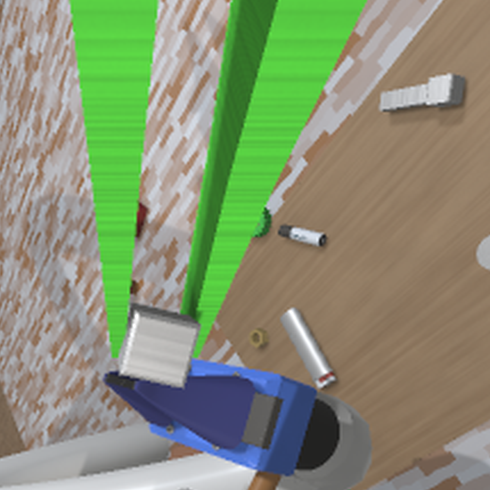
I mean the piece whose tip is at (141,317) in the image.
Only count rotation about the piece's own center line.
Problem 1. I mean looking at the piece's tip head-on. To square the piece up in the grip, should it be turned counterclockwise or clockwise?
clockwise
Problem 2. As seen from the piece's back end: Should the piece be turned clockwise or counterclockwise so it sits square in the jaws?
counterclockwise
